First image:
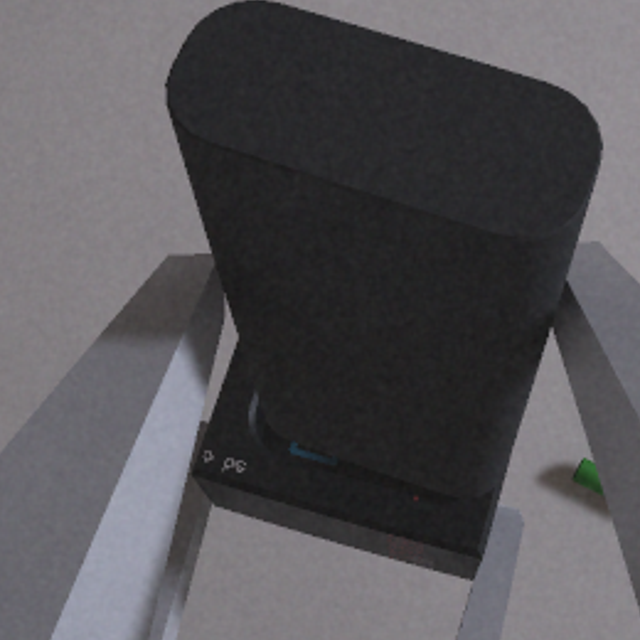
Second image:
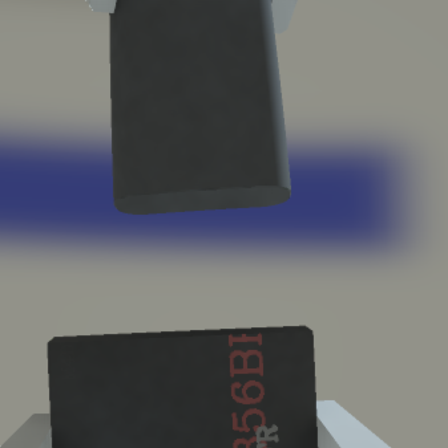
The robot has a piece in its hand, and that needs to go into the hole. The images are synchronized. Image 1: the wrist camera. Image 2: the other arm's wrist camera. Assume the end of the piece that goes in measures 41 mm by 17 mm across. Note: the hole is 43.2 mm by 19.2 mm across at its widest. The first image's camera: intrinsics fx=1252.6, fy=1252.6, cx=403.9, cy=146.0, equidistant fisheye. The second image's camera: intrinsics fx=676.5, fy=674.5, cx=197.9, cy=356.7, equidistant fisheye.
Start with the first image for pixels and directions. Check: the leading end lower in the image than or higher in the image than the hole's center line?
lower

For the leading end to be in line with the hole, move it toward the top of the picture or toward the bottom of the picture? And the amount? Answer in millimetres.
up, 6.3 mm

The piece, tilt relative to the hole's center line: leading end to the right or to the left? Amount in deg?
0°

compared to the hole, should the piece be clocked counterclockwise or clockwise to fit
counterclockwise

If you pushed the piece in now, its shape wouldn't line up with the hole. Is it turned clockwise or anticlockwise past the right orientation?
It's turned clockwise past it.

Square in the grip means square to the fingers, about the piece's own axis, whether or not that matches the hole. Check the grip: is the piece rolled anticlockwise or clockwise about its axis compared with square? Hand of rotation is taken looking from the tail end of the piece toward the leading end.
clockwise

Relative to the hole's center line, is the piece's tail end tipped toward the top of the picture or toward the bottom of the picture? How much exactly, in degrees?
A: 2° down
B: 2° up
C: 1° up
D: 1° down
B

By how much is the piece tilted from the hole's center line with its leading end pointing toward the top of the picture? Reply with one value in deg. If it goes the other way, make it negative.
-2

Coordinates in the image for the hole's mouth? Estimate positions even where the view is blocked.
(368, 429)

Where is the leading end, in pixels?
(387, 421)

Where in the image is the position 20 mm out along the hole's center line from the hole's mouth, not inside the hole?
(366, 401)

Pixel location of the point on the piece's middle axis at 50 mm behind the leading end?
(384, 303)

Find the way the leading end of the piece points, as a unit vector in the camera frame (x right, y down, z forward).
[-0.01, 0.49, 0.87]

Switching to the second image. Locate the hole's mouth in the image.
(185, 334)

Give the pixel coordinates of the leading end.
(202, 201)

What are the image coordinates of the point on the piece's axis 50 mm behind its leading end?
(190, 17)

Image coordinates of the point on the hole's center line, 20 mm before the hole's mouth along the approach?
(181, 250)

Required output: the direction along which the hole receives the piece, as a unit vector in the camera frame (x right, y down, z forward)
[0.05, 1.00, -0.01]

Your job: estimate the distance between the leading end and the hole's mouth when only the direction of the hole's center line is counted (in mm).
30.5 mm

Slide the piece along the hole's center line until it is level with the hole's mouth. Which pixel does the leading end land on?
(208, 332)

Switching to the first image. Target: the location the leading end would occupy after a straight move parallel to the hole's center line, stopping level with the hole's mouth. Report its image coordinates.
(388, 462)
